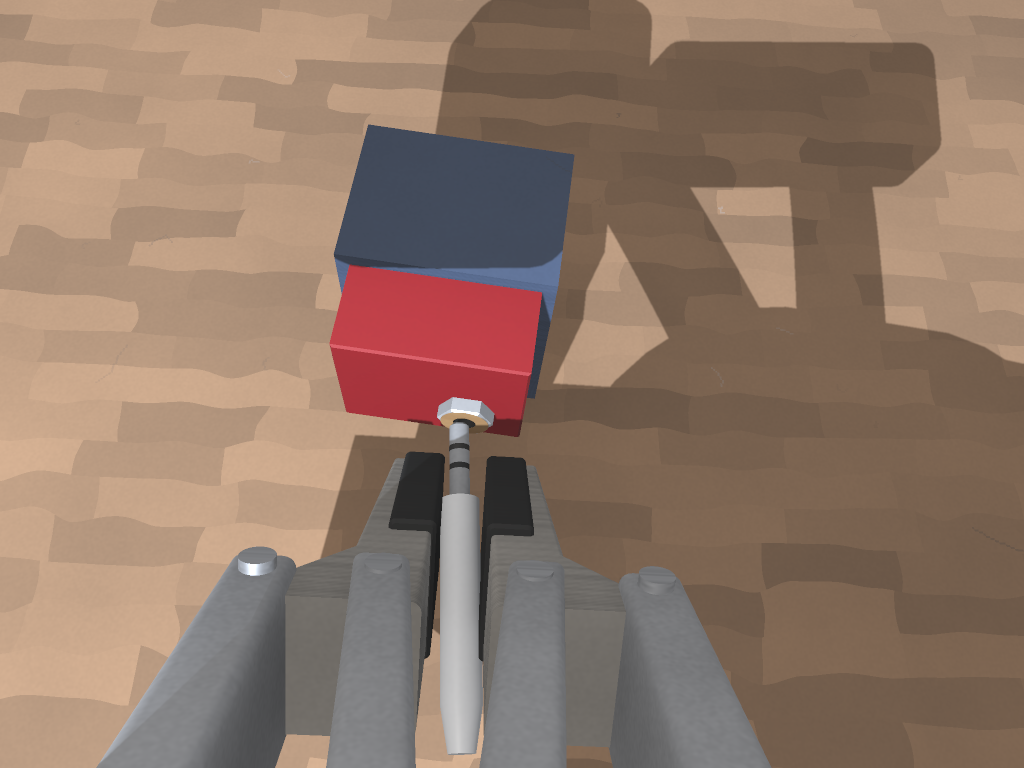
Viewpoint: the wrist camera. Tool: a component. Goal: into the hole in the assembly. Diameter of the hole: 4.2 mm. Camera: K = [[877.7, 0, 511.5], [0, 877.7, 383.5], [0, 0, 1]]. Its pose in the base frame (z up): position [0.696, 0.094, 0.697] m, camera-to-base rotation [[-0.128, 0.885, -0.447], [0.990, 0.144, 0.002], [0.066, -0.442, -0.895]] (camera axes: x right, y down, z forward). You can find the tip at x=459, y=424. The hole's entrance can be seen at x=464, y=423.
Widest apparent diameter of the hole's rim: 23 px
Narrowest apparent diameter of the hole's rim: 9 px
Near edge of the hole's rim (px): x=465, y=418
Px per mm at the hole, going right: 5.5
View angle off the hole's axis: 66°
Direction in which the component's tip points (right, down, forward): [-0.03, -0.90, 0.44]
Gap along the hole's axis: 2 mm
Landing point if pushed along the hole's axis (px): x=460, y=416
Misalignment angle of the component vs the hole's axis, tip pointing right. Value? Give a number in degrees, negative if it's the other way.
-9
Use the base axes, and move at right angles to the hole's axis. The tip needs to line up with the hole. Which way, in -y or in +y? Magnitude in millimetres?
+y, 1 mm
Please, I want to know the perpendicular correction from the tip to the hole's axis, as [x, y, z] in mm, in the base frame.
[0.0, 0.7, -2.8]
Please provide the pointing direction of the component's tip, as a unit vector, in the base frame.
[-0.99, -0.16, 0.00]
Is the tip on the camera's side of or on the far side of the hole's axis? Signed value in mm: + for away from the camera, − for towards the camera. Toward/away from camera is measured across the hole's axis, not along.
-3
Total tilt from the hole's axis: 9°
